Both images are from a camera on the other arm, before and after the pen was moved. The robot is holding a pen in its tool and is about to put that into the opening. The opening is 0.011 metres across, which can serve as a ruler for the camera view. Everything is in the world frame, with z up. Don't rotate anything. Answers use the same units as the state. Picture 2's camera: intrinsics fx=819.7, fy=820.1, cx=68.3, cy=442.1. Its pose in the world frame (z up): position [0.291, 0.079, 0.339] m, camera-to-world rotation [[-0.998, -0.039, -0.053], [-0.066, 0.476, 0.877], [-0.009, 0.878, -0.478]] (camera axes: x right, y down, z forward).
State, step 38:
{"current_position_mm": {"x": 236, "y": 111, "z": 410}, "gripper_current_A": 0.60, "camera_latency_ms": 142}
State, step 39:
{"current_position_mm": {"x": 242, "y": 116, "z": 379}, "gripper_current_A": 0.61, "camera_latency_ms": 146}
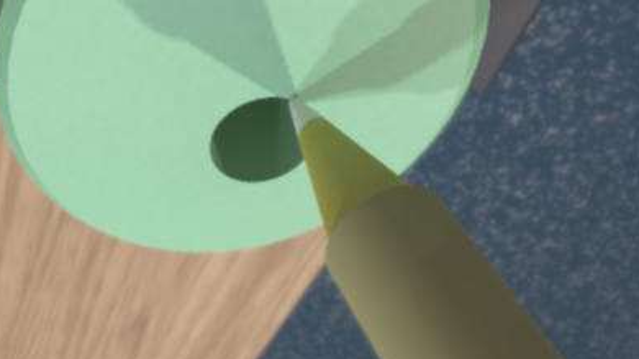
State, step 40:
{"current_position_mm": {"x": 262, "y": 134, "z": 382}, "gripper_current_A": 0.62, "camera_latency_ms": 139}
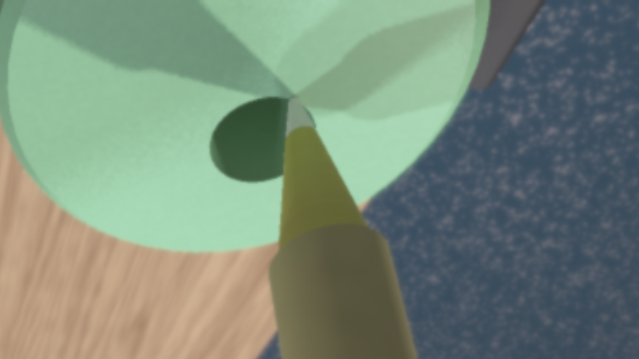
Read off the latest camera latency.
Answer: 139 ms

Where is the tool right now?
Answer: {"x": 262, "y": 134, "z": 382}
